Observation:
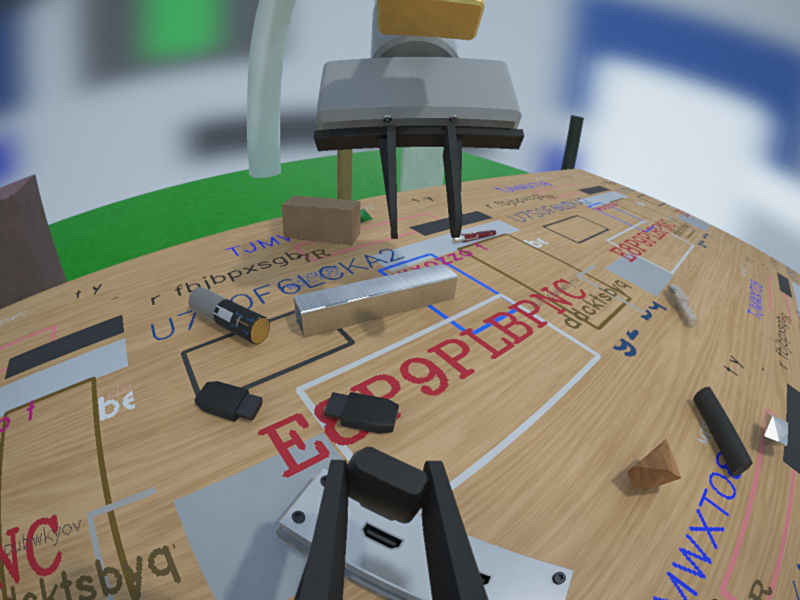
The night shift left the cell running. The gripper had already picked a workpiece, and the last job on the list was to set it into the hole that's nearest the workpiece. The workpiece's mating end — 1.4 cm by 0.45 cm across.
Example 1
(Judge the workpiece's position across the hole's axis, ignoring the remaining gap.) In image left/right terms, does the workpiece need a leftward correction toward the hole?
No
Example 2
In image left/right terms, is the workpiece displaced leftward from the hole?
Yes
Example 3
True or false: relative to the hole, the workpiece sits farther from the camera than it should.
False
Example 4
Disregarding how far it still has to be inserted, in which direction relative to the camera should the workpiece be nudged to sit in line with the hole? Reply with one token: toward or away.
away
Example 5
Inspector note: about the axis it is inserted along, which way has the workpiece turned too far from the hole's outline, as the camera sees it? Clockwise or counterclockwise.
counterclockwise
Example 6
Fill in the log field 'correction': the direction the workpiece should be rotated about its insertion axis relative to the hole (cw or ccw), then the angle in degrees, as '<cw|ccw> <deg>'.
cw 3
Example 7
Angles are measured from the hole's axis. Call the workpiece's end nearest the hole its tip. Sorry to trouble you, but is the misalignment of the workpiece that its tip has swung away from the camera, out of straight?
Yes
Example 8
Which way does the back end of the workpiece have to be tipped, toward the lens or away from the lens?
Away from the lens
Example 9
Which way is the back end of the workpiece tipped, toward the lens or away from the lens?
Toward the lens
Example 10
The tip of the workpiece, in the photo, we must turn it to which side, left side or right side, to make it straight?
right
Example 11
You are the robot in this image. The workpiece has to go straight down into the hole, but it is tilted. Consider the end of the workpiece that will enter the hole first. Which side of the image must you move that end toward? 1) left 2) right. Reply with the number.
2
